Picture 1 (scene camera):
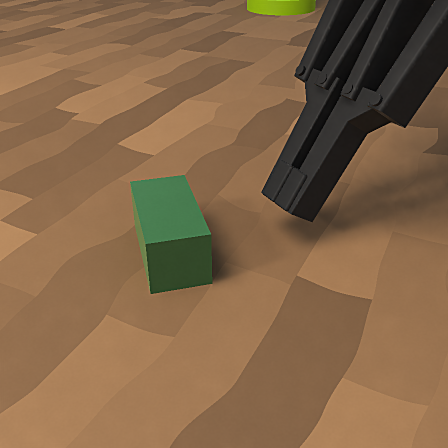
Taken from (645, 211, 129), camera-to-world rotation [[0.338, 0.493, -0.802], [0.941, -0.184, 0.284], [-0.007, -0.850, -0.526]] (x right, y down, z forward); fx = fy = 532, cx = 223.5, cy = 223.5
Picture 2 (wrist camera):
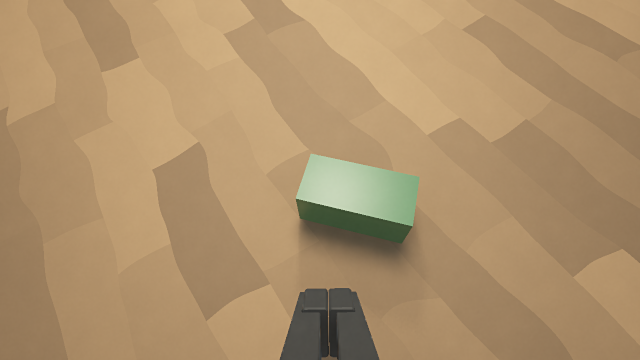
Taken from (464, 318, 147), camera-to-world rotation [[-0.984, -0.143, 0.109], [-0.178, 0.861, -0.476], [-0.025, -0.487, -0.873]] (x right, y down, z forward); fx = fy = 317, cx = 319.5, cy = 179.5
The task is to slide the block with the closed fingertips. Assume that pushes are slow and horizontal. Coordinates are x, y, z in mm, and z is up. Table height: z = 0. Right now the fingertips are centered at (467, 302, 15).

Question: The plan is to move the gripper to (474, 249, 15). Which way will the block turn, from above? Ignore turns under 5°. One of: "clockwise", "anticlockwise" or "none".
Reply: clockwise
